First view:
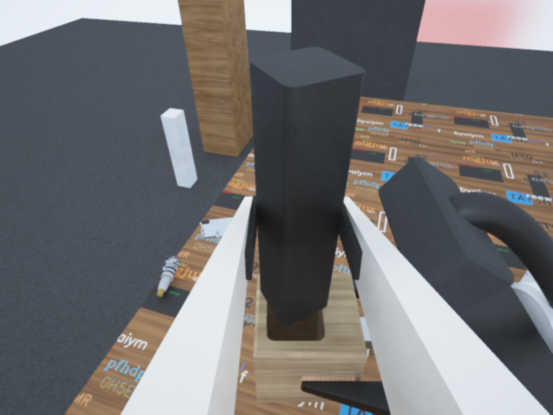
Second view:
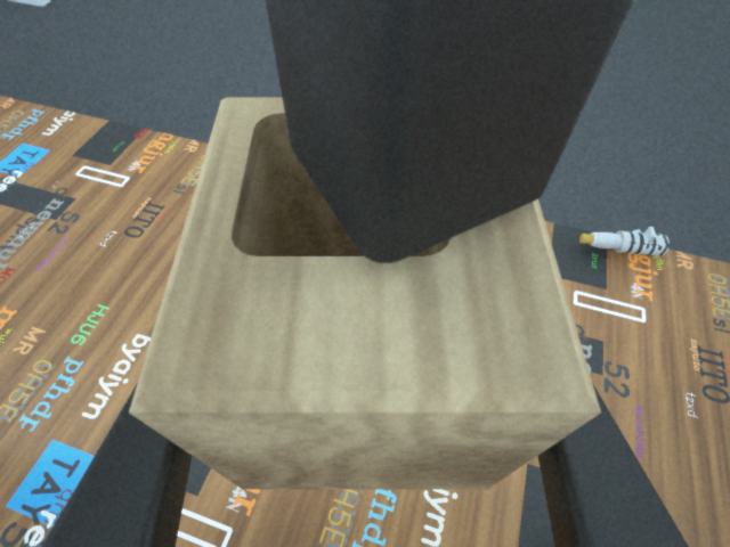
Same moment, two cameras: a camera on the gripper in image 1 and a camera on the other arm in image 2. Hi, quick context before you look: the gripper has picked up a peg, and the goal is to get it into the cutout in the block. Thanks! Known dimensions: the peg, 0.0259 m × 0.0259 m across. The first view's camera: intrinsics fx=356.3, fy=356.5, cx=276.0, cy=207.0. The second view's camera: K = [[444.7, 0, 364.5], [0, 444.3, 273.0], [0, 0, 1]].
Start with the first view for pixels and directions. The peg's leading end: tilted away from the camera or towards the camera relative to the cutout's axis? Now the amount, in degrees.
0°
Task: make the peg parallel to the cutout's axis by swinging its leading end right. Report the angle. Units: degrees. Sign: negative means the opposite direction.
0
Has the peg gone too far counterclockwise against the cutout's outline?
Yes
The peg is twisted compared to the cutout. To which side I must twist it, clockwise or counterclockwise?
Clockwise
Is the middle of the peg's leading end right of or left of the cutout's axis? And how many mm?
Left, 1.2 mm
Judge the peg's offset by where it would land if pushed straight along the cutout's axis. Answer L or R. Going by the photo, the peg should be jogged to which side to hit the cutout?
R
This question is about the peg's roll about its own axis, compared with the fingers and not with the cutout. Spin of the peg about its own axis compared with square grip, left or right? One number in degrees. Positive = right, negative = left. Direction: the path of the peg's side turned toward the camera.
+28
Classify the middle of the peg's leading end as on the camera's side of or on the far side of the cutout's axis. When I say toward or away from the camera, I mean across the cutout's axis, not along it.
Far side
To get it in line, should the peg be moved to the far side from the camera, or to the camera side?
To the camera side, 9.0 mm.
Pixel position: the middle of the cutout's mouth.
(294, 314)
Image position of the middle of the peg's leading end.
(293, 295)
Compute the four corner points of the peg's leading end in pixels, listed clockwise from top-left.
(258, 286), (302, 268), (330, 305), (283, 328)
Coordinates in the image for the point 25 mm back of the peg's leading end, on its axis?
(295, 262)
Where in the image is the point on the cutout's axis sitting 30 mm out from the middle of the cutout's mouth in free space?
(297, 274)
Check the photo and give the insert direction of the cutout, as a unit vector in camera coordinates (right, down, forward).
[0.00, 0.76, 0.65]
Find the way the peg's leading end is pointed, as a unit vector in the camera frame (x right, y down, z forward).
[0.00, 0.76, 0.65]
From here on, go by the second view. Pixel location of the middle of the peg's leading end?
(412, 161)
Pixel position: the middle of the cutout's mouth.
(343, 175)
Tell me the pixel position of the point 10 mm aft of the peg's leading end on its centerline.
(420, 92)
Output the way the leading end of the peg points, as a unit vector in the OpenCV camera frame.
[0.00, 0.56, 0.83]
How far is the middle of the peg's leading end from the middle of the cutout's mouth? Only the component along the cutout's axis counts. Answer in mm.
2.1 mm
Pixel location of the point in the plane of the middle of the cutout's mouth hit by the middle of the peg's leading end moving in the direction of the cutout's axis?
(411, 173)
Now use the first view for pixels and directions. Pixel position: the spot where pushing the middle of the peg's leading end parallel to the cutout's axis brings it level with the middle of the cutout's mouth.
(293, 298)
